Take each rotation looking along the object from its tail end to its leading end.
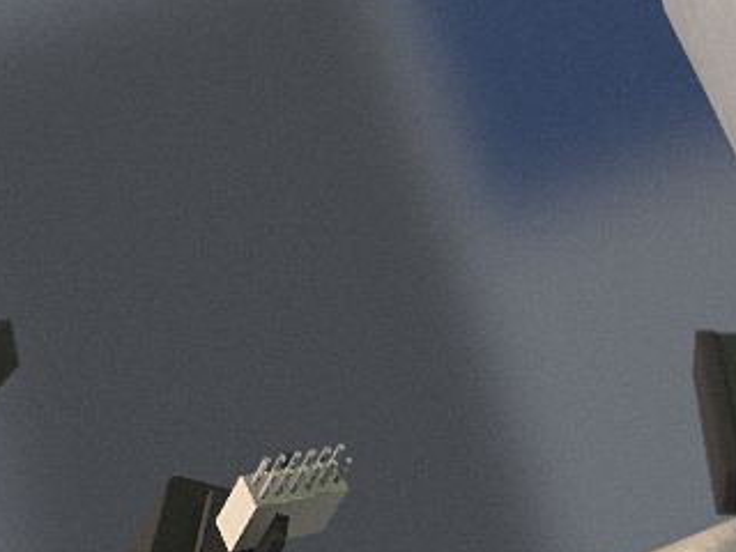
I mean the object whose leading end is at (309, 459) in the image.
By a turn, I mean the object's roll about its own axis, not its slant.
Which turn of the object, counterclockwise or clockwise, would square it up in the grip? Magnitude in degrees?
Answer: counterclockwise, 30.8 degrees
